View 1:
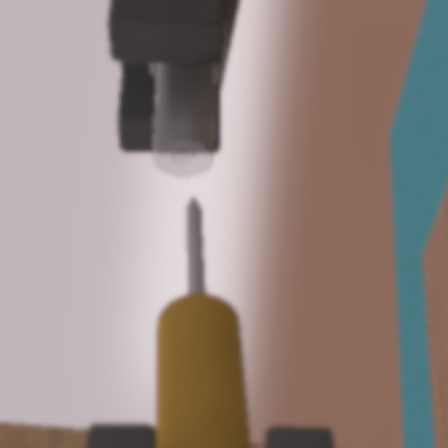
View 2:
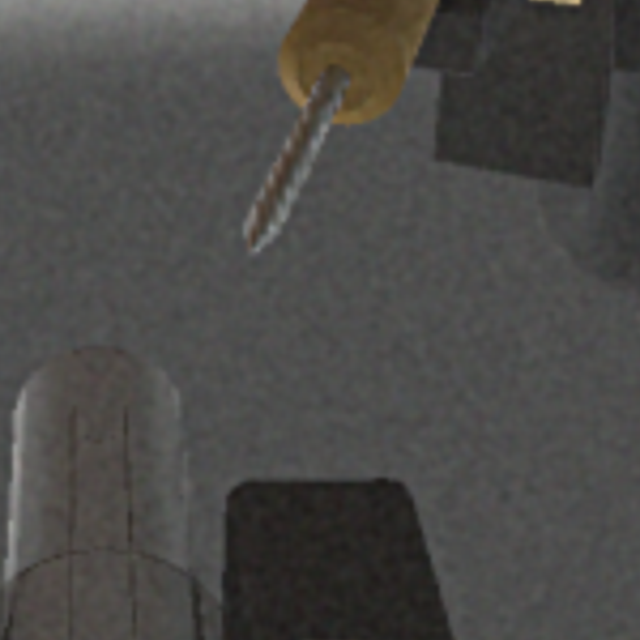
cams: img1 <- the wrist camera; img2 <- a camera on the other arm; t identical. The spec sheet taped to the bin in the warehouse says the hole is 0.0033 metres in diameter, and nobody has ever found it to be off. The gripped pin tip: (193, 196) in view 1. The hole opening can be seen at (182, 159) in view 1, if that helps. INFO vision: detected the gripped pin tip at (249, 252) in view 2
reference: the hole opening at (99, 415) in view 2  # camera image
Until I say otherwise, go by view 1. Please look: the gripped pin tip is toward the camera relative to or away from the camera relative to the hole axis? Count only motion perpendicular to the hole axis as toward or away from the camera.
toward

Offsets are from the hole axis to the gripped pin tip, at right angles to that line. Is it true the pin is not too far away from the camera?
Yes

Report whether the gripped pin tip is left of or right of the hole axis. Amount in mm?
right, 2 mm

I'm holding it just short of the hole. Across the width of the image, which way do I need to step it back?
To the left.

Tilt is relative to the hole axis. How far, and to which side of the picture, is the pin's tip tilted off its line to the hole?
2.2° to the left

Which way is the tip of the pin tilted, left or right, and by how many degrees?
Left, 2.2 degrees

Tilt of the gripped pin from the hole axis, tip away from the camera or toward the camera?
away
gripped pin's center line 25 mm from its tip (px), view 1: (197, 301)
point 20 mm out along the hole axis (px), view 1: (178, 259)
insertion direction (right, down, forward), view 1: [0.01, -0.84, 0.55]
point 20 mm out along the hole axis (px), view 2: (96, 253)
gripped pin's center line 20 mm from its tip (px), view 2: (314, 121)
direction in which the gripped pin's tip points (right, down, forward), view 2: [-0.34, 0.46, -0.82]
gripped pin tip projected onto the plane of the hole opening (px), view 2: (273, 383)
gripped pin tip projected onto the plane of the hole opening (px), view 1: (196, 114)

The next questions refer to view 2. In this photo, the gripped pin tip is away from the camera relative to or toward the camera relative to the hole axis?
toward

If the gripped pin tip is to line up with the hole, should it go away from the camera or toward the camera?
away
